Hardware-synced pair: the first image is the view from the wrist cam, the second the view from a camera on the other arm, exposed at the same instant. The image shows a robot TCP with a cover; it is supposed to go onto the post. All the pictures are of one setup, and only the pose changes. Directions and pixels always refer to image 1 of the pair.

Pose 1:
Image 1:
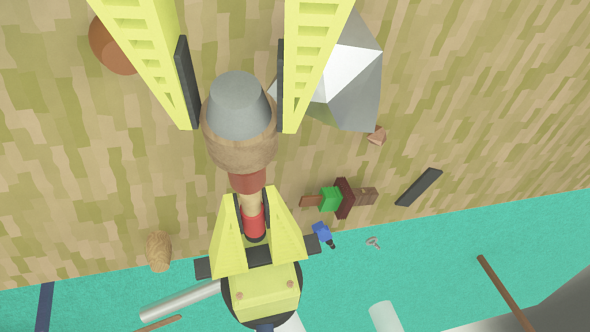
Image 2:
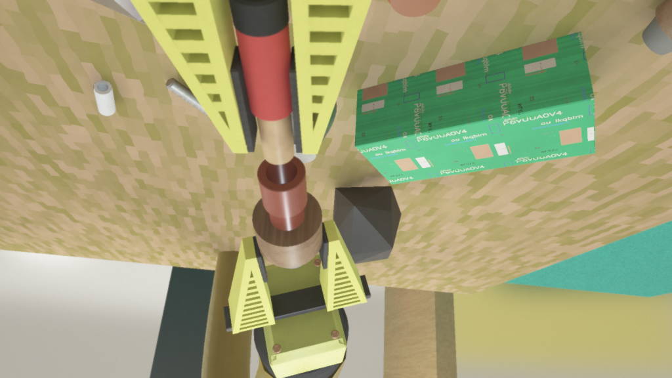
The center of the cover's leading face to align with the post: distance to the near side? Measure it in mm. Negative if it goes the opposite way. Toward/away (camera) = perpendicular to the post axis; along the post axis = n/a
+0.3
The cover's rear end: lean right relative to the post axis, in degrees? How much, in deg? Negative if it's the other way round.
0
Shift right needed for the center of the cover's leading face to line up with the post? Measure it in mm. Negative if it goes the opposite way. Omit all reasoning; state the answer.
-0.1
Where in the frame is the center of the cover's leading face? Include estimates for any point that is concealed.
[247, 178]
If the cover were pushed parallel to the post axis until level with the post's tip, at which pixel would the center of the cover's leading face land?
[249, 189]
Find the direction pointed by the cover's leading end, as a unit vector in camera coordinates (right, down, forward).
[-0.04, 0.51, 0.86]
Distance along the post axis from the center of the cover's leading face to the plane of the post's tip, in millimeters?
10.4 mm

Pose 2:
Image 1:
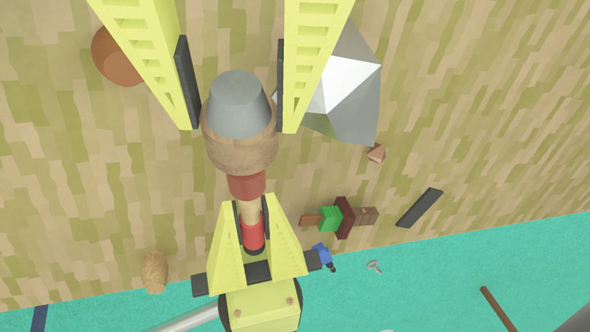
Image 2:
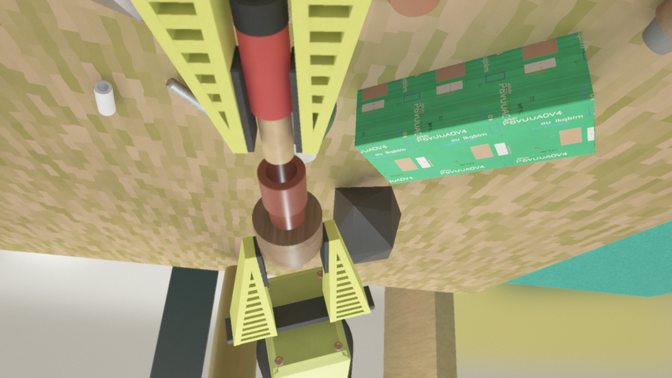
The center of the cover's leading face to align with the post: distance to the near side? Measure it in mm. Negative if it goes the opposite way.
0.0
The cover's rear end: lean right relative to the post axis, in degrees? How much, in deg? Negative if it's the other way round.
0
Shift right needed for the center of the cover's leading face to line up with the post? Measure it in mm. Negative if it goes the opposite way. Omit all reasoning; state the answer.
0.0
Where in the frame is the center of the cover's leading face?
[247, 185]
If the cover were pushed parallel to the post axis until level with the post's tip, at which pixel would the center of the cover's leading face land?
[248, 196]
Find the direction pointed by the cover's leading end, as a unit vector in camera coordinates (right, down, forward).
[-0.04, 0.57, 0.82]
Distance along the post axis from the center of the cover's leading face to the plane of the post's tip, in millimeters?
9.3 mm
